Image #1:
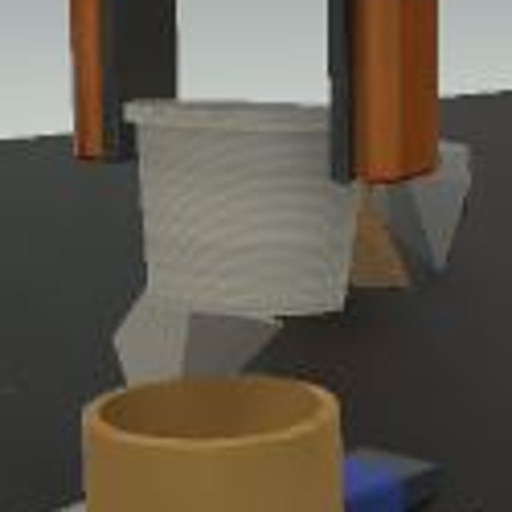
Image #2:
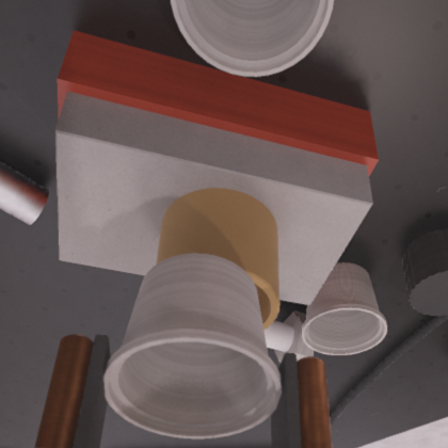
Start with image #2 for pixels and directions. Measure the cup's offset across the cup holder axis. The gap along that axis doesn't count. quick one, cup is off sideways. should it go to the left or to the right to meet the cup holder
to the right
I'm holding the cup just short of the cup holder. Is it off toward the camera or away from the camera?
It's off toward the camera.
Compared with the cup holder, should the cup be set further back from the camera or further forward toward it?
Further back
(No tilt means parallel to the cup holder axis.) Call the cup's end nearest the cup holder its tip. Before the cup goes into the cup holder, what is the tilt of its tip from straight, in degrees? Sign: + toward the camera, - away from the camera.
-7°
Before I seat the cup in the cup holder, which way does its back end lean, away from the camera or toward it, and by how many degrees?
Toward the camera, by 7 degrees.
